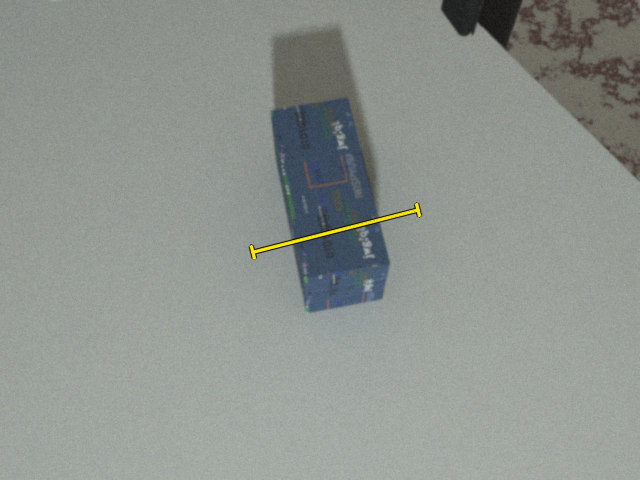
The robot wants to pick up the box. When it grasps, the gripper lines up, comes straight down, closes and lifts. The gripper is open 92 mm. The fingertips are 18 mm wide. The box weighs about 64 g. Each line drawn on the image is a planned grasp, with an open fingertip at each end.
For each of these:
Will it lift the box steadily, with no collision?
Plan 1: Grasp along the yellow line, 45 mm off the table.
Yes.
